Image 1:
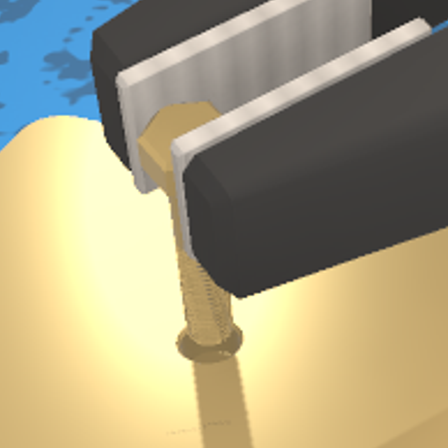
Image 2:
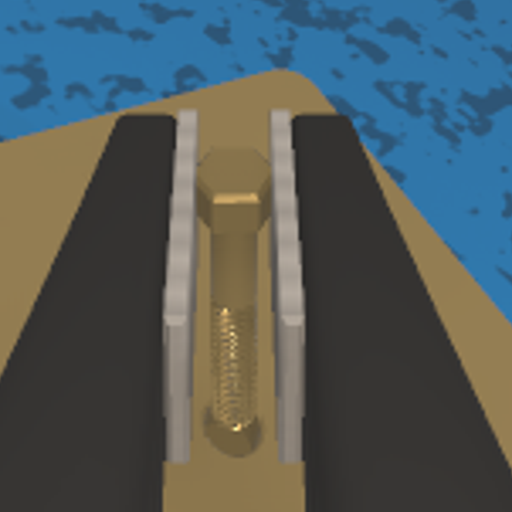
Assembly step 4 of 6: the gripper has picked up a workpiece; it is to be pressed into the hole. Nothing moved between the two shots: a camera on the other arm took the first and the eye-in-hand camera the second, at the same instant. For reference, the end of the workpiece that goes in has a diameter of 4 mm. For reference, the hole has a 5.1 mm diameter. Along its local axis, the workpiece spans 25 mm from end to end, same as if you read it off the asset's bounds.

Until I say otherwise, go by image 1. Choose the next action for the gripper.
Swing the workpiece's back end 14° away from the viewer, pivoting on its leading end. Then push it straight in.
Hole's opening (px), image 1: x=209, y=340
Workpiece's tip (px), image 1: x=210, y=327
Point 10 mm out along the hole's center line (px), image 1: x=197, y=248
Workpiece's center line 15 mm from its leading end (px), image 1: x=197, y=217
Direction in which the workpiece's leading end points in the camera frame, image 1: [0.00, 0.60, 0.80]
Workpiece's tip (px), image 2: x=233, y=410
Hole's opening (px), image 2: x=233, y=423
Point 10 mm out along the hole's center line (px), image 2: x=260, y=345
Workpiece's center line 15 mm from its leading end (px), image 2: x=234, y=270
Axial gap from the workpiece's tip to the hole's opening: 1.7 mm
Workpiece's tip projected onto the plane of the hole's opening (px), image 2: x=229, y=423
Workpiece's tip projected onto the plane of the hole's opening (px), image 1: x=211, y=342
